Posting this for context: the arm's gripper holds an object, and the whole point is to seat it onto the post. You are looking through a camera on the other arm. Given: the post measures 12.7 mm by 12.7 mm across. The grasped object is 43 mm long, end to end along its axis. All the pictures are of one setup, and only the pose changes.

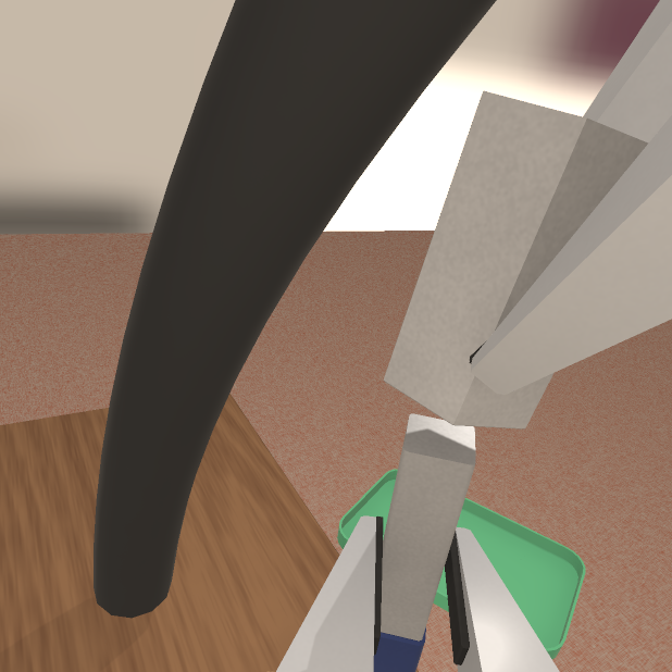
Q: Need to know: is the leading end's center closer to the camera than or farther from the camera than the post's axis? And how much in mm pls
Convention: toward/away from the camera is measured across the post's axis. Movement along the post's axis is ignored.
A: farther, 2.0 mm
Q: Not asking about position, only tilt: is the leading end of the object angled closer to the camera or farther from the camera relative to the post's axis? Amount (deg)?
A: closer, 4.6°

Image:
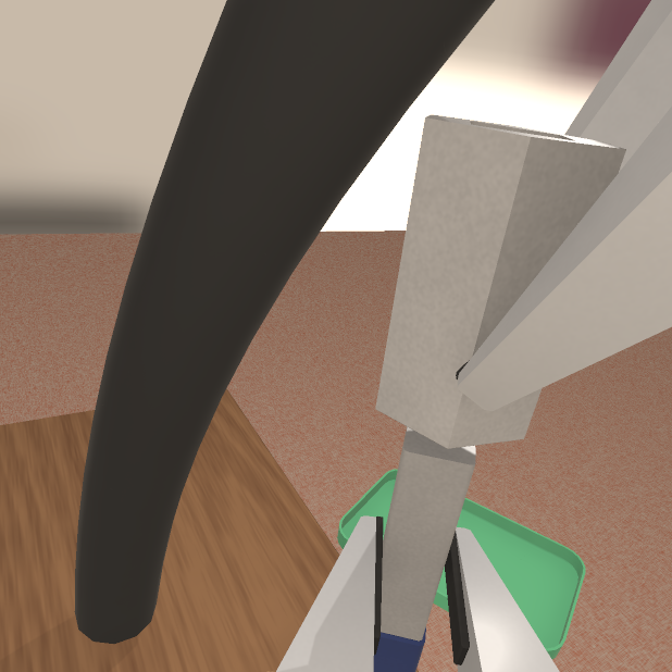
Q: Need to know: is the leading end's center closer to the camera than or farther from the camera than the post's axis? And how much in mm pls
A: 0.0 mm
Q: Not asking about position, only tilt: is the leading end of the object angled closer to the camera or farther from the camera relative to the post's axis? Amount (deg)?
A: 0.0°

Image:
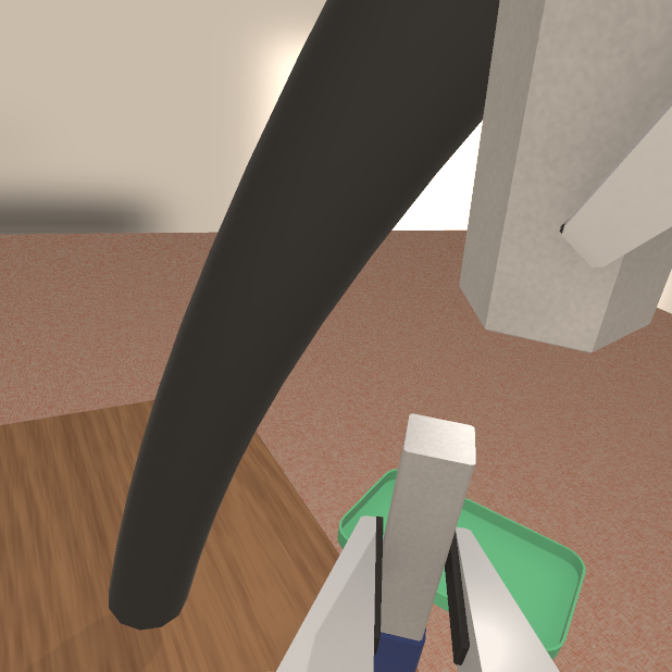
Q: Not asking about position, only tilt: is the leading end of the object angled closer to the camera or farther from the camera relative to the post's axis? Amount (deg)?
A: farther, 7.2°

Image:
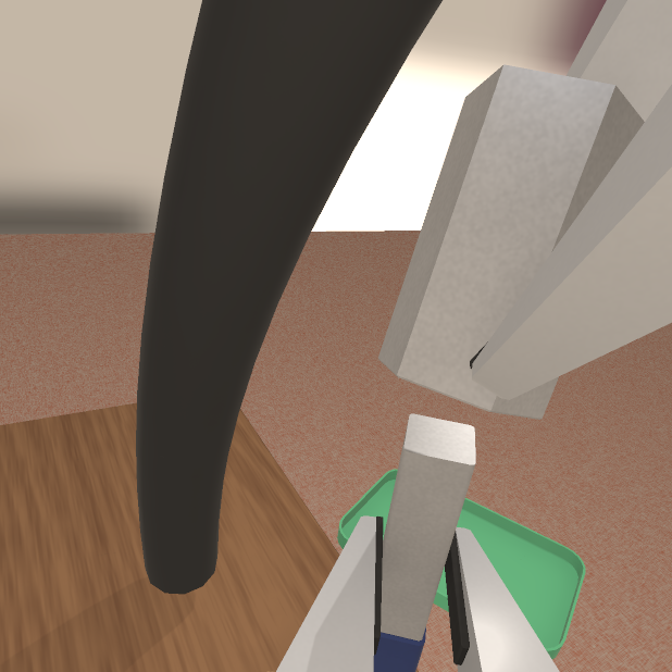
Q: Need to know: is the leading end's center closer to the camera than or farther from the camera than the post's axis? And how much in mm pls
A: closer, 4.2 mm
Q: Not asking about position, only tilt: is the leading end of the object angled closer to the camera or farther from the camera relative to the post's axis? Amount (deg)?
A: closer, 21.1°

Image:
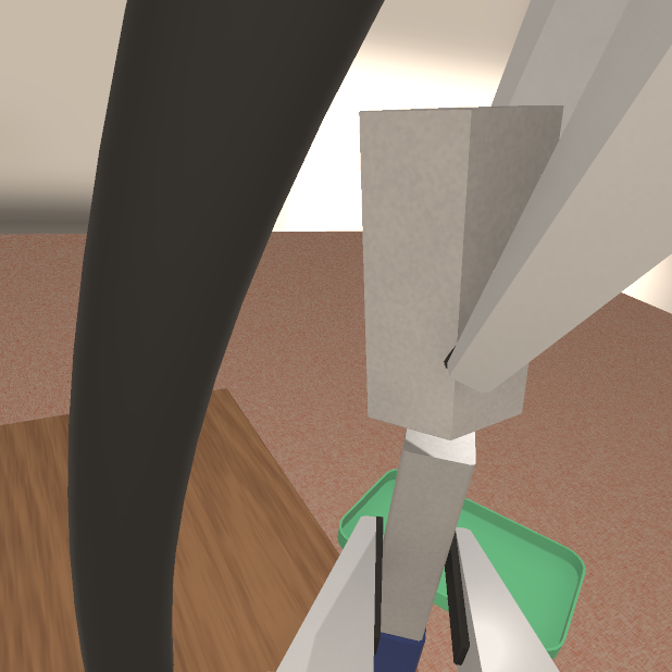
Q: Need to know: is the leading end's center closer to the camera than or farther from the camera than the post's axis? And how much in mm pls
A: closer, 1.4 mm

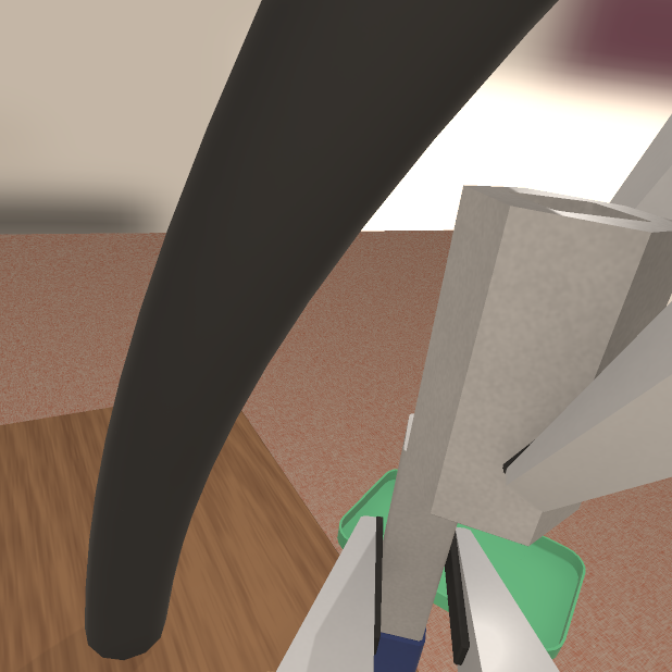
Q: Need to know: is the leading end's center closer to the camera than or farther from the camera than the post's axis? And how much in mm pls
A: closer, 9.6 mm
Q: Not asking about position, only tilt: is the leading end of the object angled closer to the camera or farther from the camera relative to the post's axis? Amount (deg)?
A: closer, 2.0°

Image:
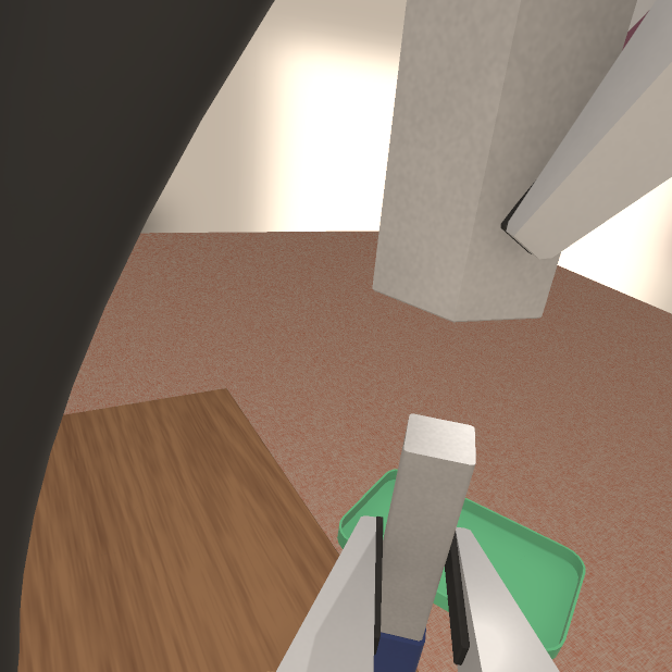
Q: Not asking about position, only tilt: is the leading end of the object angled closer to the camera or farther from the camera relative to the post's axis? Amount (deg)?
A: farther, 0.9°
